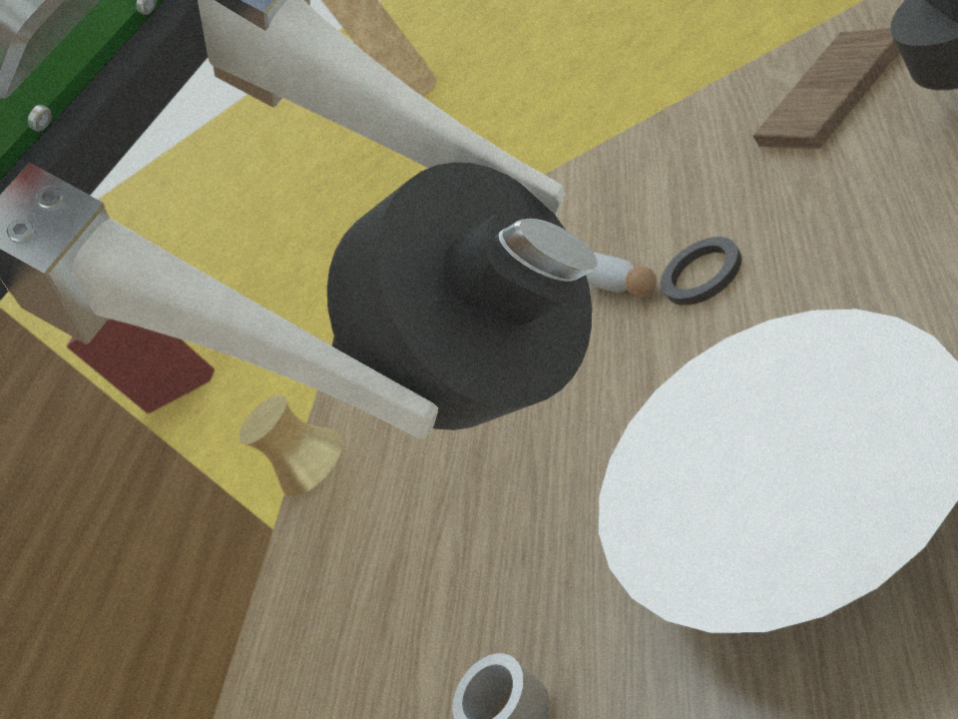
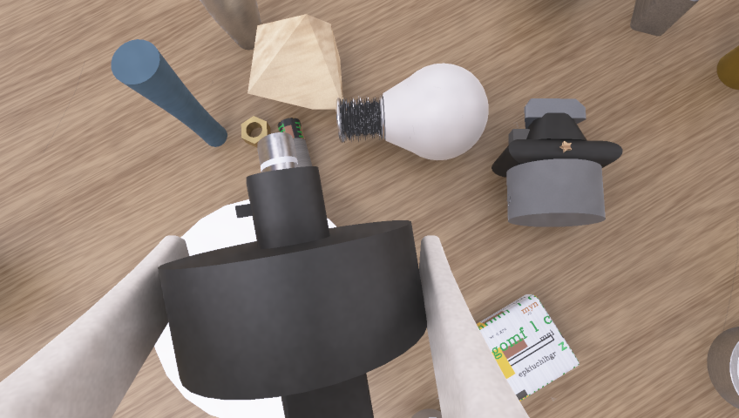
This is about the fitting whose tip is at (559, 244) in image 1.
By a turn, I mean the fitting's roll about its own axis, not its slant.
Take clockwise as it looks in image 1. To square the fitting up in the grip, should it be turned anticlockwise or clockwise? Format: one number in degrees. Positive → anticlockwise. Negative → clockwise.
-18
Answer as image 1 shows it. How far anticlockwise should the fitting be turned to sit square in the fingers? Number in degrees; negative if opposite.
-18
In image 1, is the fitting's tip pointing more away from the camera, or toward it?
toward
